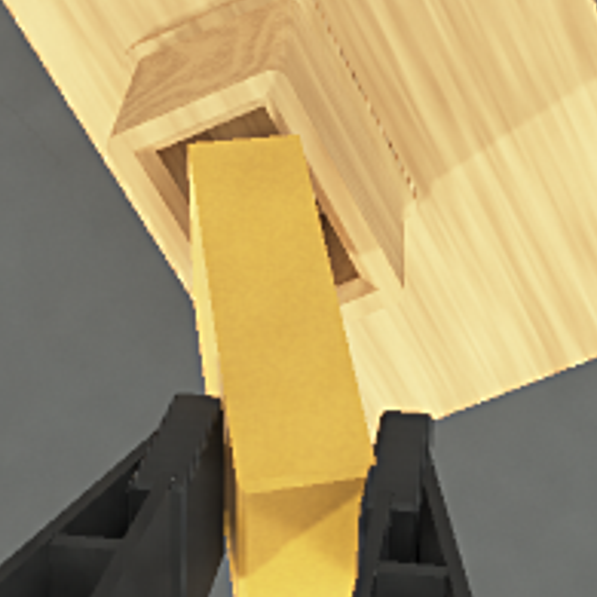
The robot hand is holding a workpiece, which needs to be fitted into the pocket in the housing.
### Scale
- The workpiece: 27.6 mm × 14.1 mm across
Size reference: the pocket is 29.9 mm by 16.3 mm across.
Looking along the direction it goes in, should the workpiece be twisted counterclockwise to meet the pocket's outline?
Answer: Yes.
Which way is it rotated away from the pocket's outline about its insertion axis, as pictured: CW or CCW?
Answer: CW
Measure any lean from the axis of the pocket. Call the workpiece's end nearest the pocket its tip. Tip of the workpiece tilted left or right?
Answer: Left
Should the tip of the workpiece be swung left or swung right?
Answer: It should be swung right.
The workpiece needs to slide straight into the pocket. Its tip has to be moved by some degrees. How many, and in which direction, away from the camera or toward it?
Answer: 12 degrees, away from the camera.
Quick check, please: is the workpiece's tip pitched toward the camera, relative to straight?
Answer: Yes
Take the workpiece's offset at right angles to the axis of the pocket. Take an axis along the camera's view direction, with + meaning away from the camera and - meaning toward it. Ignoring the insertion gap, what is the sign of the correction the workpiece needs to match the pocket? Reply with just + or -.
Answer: +
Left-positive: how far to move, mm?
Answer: -2.3 mm
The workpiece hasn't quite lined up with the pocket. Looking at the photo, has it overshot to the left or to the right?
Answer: It has overshot to the left.
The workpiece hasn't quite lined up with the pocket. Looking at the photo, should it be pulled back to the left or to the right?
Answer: It should be pulled back to the right.
